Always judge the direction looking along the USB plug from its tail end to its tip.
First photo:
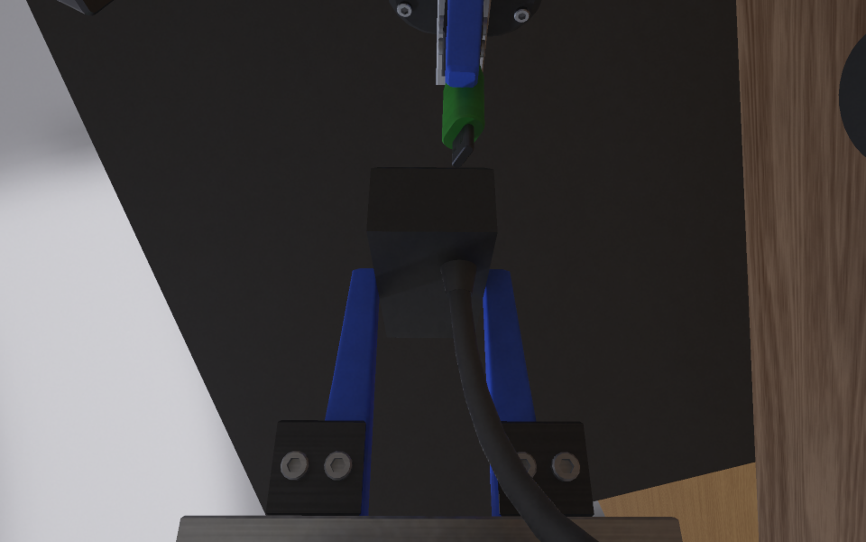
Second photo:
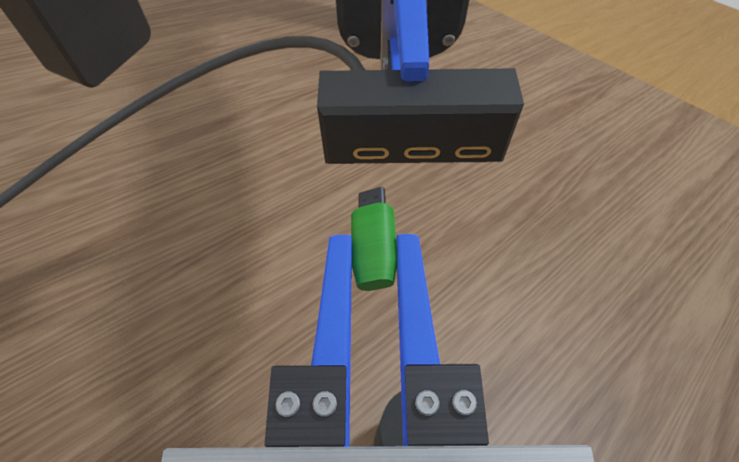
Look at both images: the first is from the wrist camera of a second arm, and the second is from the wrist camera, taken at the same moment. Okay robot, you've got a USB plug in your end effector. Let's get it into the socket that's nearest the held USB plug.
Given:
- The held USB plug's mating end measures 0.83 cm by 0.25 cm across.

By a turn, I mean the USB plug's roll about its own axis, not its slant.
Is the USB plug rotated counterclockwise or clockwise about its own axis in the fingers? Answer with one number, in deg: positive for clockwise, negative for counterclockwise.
-23.4

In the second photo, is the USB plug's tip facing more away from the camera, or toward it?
away

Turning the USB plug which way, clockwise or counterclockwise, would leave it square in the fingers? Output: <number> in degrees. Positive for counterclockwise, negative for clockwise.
-23.4
